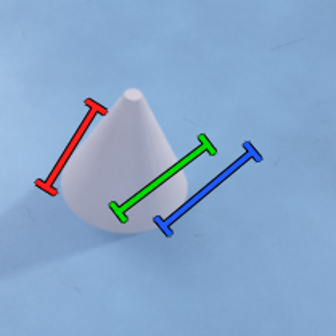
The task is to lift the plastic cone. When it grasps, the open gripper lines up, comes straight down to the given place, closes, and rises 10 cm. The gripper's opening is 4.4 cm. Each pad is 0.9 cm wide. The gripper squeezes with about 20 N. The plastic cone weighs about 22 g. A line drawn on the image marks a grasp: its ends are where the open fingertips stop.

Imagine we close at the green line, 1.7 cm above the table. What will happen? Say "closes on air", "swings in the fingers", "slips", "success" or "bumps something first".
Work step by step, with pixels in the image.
Open fingertips: [118, 212] and [207, 144]
Way in: clear.
The fingers overlap it by 0.3 cm from their tips.
They meet a corner or a slope.
That's too steep for friction to hold.
Answer: slips
